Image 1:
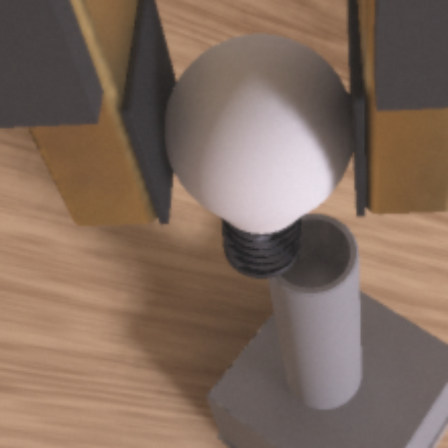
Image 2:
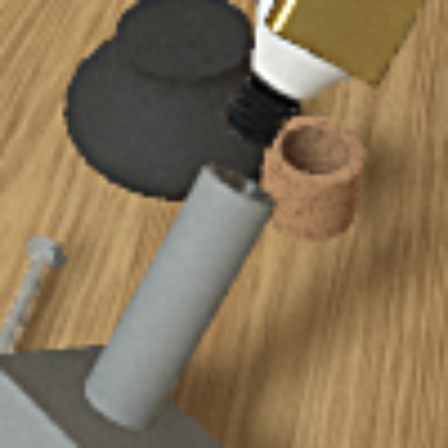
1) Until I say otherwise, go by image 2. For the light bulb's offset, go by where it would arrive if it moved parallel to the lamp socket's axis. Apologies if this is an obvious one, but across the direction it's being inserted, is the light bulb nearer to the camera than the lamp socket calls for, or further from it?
further
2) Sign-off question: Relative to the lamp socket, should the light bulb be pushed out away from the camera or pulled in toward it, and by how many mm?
In toward the camera, 6.6 mm
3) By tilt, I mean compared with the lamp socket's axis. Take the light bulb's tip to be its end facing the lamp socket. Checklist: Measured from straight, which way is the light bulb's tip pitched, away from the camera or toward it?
The tip is pitched 4° away from the camera.
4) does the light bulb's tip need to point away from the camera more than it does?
no
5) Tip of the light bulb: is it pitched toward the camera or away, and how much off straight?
Away, 4°
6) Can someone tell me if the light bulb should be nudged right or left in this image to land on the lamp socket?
It should be nudged right.
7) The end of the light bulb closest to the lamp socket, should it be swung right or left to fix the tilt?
It should be swung right.
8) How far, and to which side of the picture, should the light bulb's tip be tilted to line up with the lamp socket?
5° to the right
